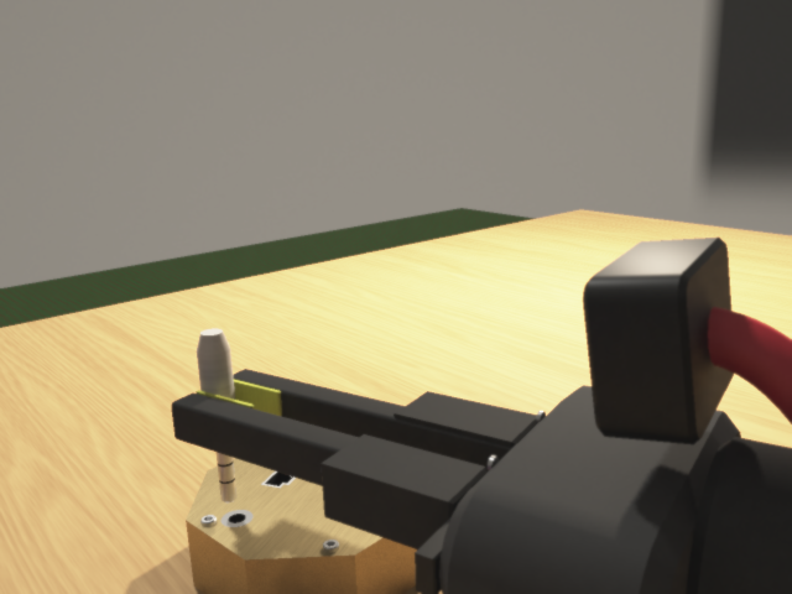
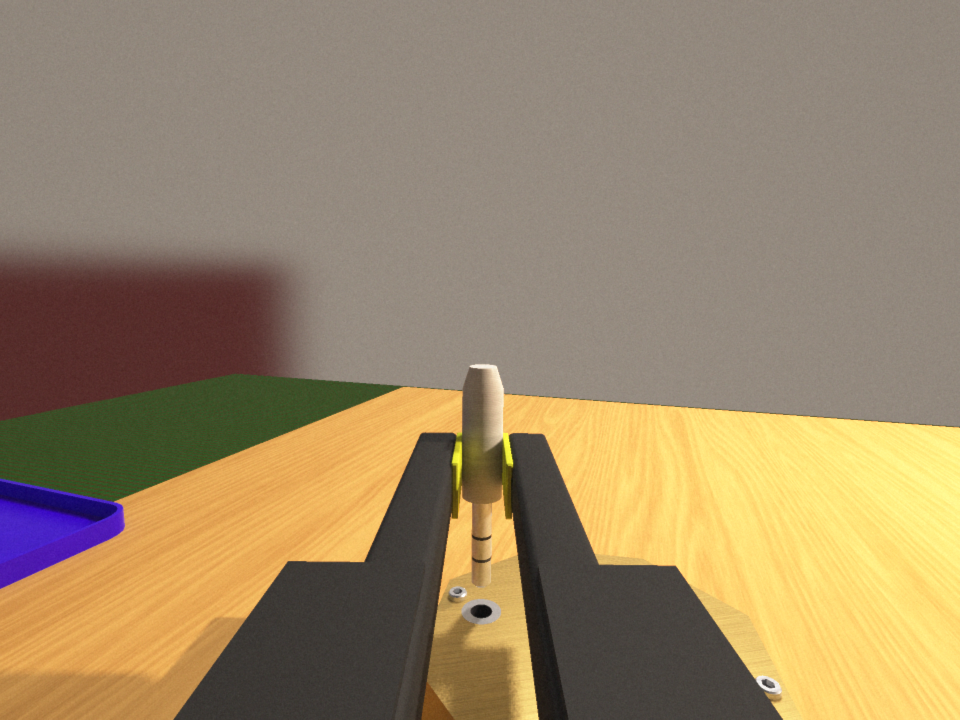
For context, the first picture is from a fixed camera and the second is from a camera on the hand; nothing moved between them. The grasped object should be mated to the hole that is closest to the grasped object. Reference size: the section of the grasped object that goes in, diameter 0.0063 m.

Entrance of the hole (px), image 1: (237, 518)
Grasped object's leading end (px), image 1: (229, 499)
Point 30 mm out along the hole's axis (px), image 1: (230, 451)
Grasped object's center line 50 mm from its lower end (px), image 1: (217, 384)
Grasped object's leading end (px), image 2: (481, 583)
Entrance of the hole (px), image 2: (481, 611)
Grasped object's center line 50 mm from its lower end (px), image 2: (482, 434)
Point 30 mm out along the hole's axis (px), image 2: (482, 522)
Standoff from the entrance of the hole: 7.5 mm
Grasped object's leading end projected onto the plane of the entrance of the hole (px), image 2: (481, 604)
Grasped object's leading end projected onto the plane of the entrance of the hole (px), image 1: (231, 516)
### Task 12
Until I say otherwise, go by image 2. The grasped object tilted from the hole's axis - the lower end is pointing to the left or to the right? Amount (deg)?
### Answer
0 degrees
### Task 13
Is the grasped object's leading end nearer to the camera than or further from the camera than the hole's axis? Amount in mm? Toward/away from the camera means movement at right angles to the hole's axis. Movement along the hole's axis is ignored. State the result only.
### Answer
Further, 3.3 mm
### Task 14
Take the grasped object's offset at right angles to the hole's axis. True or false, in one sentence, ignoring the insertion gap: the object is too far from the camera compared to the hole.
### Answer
True, it is too far from the camera.
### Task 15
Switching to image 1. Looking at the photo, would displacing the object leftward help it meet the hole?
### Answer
No
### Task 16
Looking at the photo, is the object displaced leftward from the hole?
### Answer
Yes
